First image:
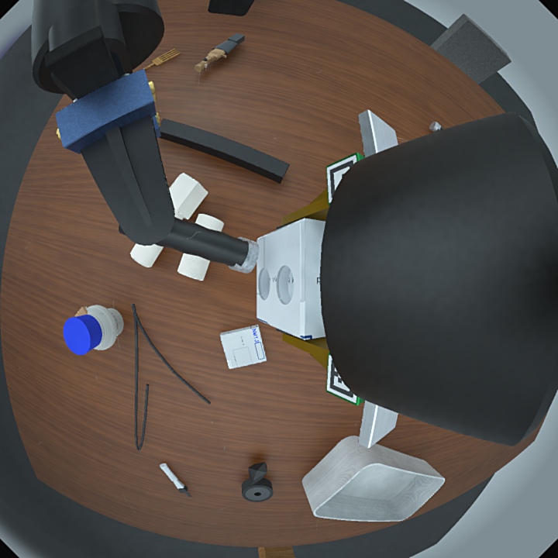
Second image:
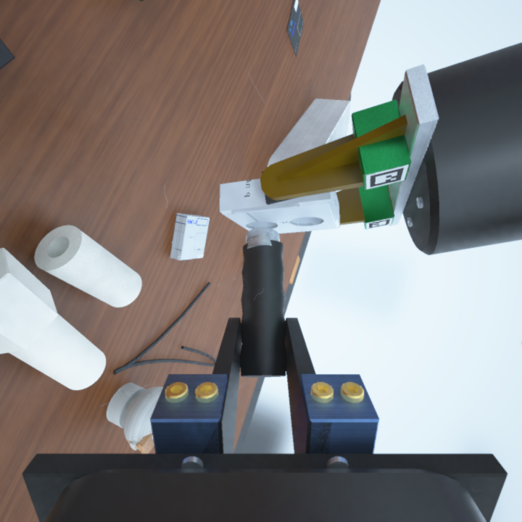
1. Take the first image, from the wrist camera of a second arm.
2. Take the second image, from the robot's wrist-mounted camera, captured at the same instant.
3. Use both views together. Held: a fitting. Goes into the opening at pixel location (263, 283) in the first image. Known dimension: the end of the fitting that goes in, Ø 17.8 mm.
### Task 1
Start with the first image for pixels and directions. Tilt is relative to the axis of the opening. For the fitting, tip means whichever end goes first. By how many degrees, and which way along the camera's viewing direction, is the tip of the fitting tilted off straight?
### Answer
4° away from the camera

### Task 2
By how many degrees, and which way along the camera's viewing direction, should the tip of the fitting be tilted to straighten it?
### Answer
4° toward the camera

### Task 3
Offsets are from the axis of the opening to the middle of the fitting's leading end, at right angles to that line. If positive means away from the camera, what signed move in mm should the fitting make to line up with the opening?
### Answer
+4.8 mm

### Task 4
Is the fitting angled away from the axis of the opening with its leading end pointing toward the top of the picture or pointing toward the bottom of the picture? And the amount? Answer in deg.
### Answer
15° down

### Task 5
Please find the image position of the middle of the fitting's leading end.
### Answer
(251, 258)

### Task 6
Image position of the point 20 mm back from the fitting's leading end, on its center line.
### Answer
(217, 247)

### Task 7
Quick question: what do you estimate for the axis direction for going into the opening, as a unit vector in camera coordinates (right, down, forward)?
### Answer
[0.90, 0.00, 0.43]

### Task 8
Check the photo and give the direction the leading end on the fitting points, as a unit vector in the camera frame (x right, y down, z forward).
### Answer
[0.83, 0.25, 0.49]

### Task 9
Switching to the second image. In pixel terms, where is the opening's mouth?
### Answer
(261, 225)

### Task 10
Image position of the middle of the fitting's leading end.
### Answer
(262, 235)

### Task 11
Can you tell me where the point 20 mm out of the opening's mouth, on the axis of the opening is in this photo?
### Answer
(261, 259)

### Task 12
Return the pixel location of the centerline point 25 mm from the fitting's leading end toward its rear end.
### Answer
(262, 279)

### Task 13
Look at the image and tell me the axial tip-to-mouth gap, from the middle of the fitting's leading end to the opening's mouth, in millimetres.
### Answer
9.2

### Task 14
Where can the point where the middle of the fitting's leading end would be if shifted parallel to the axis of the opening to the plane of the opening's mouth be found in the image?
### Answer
(262, 218)

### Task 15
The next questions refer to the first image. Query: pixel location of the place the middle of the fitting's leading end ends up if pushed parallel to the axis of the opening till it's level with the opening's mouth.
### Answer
(267, 258)

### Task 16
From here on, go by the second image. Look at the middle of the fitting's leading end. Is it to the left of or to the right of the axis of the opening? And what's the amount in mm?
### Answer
0.5 mm right

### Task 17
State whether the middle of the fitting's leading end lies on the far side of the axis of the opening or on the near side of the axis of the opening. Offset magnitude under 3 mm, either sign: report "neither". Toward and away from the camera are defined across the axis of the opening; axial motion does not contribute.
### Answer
near side
